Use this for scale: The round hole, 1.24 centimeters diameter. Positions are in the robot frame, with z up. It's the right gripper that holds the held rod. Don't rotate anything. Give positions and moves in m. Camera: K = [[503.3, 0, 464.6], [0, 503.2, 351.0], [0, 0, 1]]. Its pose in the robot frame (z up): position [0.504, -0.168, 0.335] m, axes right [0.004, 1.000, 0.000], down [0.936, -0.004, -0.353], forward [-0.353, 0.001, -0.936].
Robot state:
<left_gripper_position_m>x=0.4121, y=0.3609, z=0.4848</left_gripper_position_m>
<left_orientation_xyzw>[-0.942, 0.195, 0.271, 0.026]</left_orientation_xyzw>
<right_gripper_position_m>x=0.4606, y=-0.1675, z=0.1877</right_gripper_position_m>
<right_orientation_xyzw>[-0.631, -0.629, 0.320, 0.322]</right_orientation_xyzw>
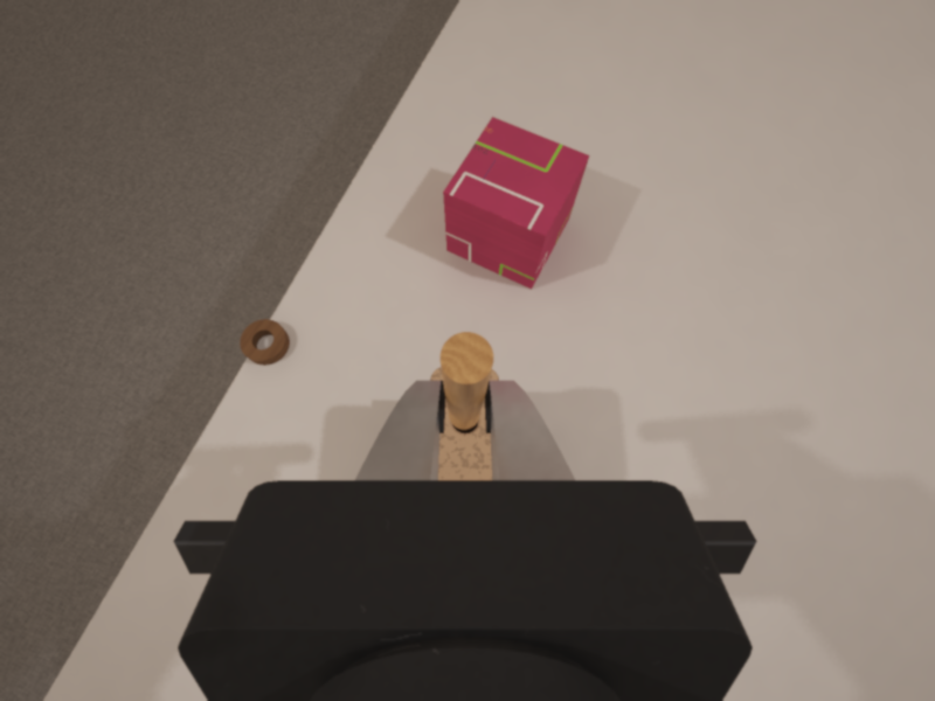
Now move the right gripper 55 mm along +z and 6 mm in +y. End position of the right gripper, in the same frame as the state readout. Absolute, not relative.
x=0.4606, y=-0.1615, z=0.2427

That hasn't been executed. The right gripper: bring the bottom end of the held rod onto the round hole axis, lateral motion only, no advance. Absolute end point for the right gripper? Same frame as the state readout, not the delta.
x=0.4546, y=-0.1670, z=0.1877

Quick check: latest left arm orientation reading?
[-0.942, 0.195, 0.271, 0.026]
